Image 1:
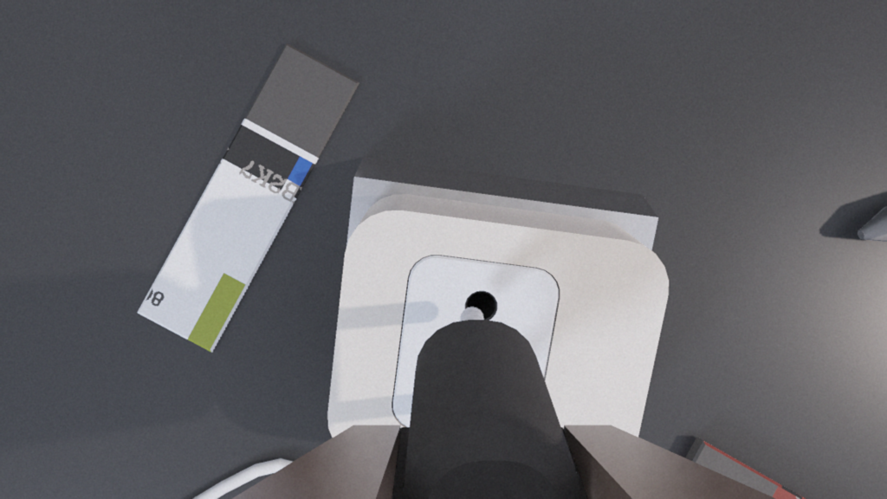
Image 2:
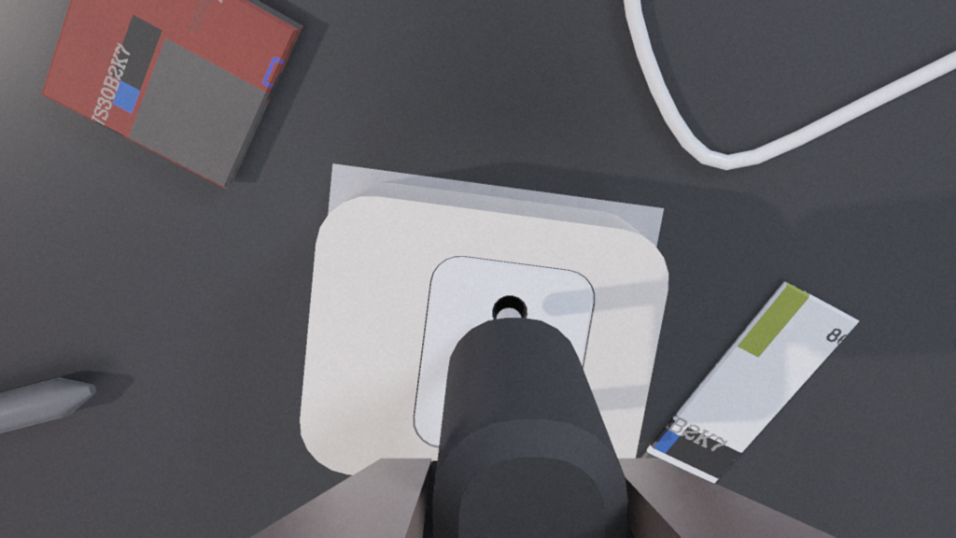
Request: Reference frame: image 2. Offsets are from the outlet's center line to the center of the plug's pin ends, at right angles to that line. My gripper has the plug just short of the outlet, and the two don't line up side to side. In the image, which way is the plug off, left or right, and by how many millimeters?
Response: Right, 1 mm
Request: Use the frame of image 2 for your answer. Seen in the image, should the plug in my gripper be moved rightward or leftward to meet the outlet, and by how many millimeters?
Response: Leftward, 1 mm
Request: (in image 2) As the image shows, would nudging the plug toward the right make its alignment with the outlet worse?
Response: Yes
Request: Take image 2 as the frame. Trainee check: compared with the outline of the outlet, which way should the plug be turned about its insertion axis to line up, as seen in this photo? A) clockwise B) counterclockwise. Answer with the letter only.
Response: A
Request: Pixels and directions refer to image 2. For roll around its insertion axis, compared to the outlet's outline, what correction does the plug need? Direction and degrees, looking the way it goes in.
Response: Clockwise 8°
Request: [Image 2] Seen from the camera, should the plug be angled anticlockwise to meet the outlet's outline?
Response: No
